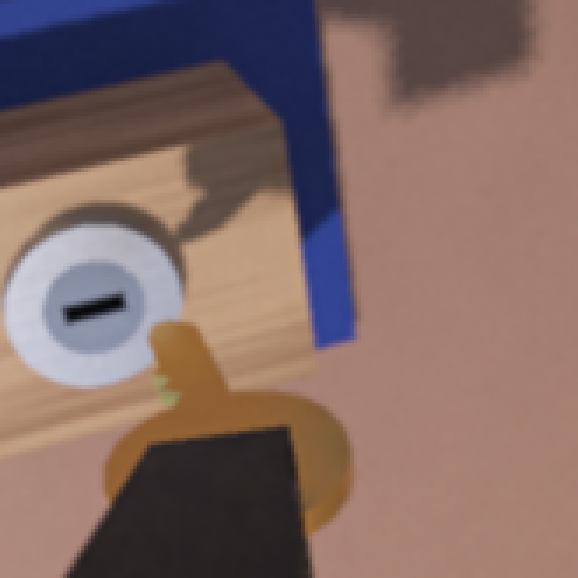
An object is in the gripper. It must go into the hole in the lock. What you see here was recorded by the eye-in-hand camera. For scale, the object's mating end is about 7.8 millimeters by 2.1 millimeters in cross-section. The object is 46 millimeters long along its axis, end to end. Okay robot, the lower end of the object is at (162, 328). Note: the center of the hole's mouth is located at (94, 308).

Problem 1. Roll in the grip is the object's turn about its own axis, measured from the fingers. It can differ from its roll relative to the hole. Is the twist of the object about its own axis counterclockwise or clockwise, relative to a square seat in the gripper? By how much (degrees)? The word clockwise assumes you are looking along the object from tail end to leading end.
0 degrees

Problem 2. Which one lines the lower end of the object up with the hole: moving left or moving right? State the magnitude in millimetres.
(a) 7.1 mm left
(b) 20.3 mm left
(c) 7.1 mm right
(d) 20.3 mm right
a

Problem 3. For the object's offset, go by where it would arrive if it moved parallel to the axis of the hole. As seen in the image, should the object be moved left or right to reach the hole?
Left

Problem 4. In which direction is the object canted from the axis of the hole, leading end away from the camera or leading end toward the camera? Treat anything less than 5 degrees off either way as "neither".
neither
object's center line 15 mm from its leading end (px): (188, 385)
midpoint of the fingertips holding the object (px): (231, 495)
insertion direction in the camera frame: [-0.25, -0.44, 0.86]
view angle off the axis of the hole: 26 degrees
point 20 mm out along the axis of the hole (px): (120, 378)
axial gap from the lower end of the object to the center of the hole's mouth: 10.8 mm
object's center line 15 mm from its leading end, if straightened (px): (188, 385)
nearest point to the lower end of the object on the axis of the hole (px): (107, 344)
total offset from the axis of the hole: 7.2 mm
